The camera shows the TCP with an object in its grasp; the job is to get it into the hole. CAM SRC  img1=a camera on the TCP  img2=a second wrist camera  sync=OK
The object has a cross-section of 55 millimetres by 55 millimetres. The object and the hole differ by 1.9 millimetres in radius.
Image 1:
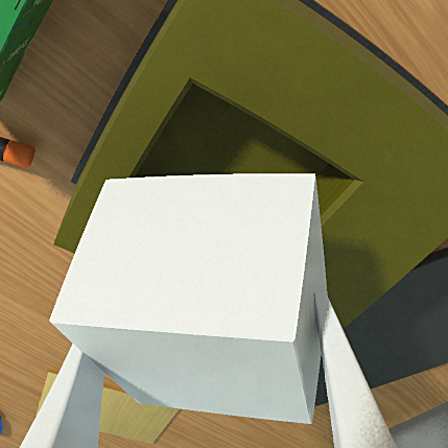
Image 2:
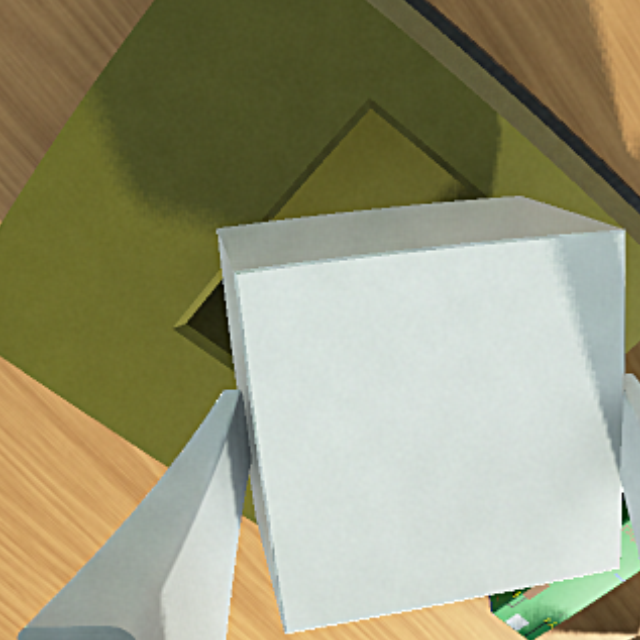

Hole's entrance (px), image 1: (226, 204)
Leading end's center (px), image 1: (227, 240)
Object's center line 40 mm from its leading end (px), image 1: (198, 368)
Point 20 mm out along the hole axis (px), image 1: (227, 244)
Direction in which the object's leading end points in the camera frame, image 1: [0.19, -0.88, 0.44]
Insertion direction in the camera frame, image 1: [0.00, -0.74, 0.67]
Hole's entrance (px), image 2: (386, 312)
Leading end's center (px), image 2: (384, 357)
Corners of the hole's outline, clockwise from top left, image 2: (370, 110), (592, 302), (400, 479), (184, 327)
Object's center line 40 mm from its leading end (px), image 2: (444, 429)
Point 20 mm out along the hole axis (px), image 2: (384, 361)
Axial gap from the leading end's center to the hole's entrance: 18 mm
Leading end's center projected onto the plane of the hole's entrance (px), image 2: (385, 313)
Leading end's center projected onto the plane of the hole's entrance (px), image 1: (226, 204)
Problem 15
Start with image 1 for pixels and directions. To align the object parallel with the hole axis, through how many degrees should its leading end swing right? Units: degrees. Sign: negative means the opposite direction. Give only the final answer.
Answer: -12
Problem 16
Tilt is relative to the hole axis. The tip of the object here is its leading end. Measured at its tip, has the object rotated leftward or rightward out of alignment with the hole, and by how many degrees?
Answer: Rightward, 12°
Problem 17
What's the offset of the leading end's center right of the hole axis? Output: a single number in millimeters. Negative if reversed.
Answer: 0
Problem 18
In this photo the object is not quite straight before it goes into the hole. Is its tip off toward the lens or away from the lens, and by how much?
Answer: Toward the lens, 15°
